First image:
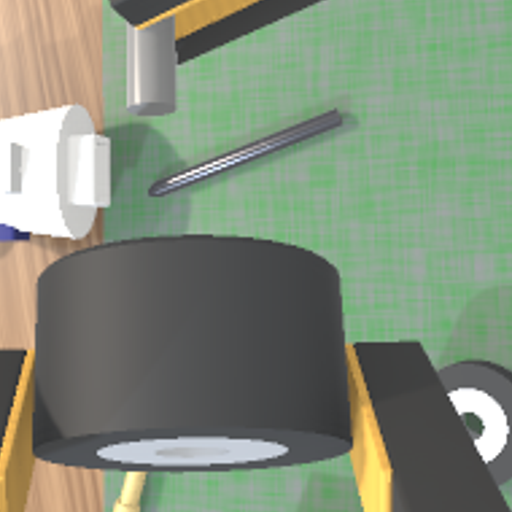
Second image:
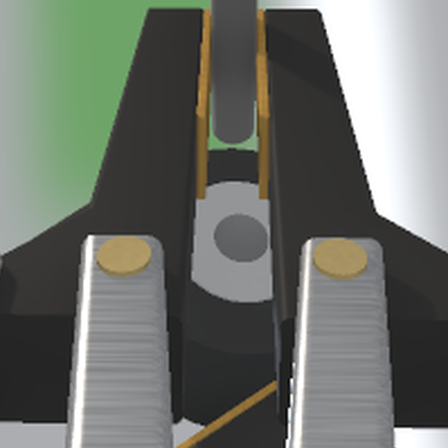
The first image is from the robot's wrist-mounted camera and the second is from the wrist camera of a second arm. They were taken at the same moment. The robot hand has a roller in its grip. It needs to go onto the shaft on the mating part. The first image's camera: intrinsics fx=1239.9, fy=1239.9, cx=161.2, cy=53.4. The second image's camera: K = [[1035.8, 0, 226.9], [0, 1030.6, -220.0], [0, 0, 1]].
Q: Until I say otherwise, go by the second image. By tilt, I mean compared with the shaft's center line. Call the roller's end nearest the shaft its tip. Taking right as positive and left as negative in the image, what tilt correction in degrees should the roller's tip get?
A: -6°

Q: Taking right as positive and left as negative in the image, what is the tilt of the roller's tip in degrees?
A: 6°

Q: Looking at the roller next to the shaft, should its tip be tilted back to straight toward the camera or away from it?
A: Its tip should be tilted back toward the camera.

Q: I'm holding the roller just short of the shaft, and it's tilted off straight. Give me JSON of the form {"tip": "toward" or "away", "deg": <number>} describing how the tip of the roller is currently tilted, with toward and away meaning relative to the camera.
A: {"tip": "away", "deg": 2}

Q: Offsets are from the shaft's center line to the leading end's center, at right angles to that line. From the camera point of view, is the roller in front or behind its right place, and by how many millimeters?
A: In front, 4 mm

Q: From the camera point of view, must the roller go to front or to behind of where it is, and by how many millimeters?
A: To behind, 4 mm

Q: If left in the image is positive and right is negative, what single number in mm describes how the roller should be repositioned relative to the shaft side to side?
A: +1 mm
